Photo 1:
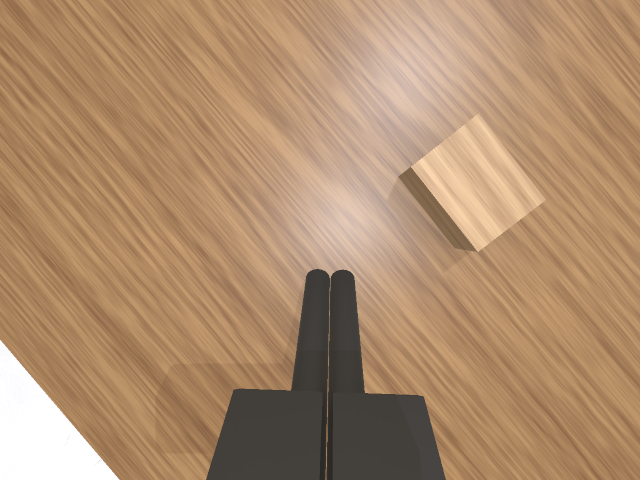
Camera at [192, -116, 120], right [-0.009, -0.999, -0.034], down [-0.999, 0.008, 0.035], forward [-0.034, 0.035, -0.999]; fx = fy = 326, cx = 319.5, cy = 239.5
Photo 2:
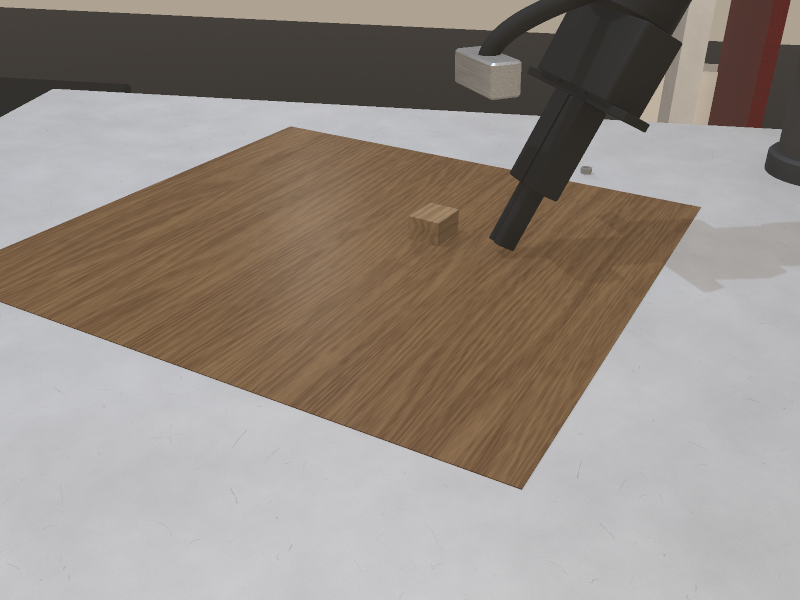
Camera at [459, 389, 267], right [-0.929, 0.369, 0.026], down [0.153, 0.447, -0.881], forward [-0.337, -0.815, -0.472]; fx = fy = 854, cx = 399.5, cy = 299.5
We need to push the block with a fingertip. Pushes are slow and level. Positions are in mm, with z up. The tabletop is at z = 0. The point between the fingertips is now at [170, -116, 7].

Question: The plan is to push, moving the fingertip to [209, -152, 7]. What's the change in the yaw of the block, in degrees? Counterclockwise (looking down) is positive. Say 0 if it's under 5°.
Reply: -38

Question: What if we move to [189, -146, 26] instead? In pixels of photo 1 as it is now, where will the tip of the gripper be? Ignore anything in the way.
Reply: [437, 236]

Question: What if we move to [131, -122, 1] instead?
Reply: [347, 393]
